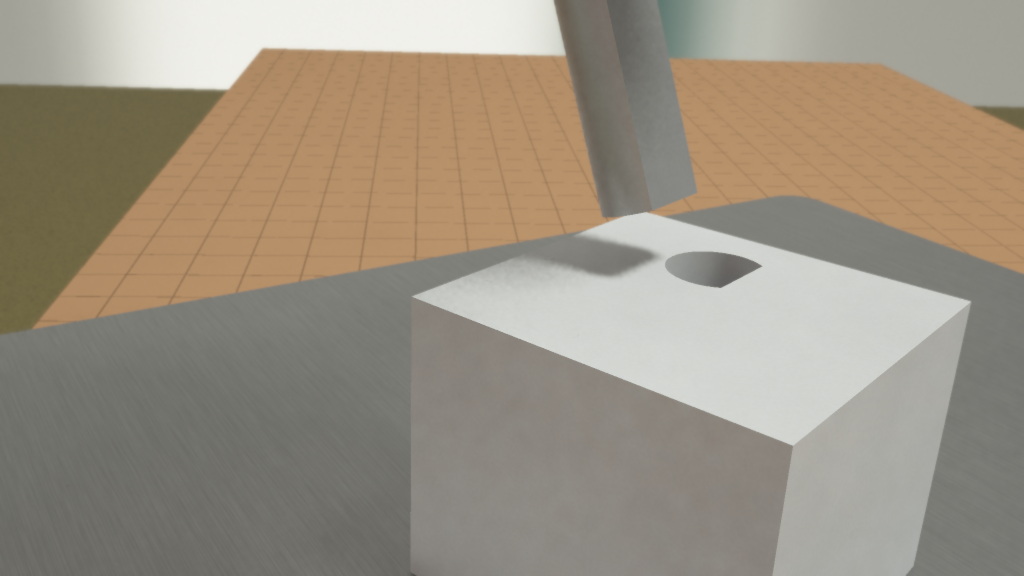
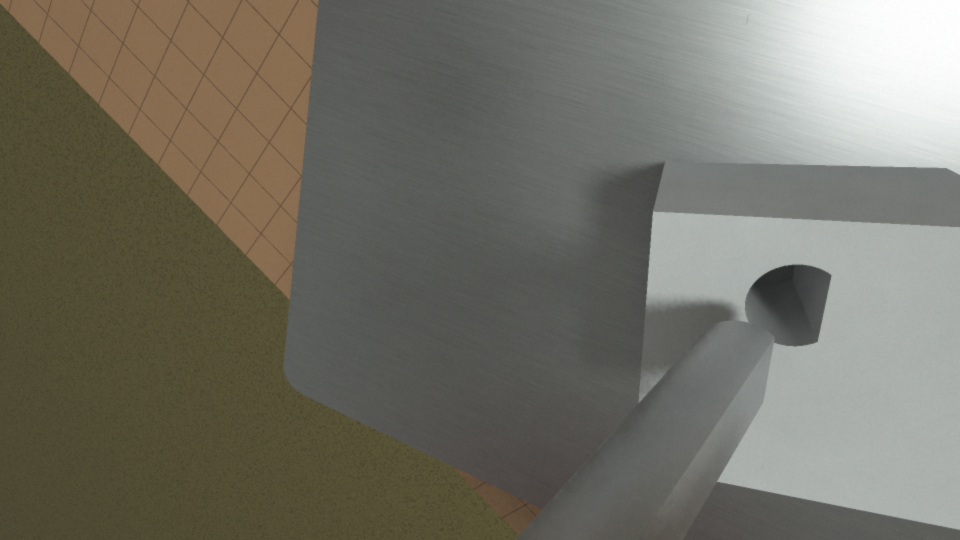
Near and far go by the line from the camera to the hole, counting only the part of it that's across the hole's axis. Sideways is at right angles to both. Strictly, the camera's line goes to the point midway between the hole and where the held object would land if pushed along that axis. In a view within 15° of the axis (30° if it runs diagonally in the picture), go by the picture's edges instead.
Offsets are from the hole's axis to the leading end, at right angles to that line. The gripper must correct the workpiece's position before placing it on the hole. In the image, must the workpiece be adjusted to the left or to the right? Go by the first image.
To the right

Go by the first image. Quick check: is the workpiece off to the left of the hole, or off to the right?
It's off to the left.

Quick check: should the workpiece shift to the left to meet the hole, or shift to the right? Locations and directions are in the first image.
It should shift to the right.

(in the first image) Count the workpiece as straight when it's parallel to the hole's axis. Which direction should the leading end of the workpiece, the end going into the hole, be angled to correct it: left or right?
left

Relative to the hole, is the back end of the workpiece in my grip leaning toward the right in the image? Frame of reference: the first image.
No

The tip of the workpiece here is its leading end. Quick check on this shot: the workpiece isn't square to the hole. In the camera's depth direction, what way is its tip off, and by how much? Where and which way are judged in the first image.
Toward the camera, 10°

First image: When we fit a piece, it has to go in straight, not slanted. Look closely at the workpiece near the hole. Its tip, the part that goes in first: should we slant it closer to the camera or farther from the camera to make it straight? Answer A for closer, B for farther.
B
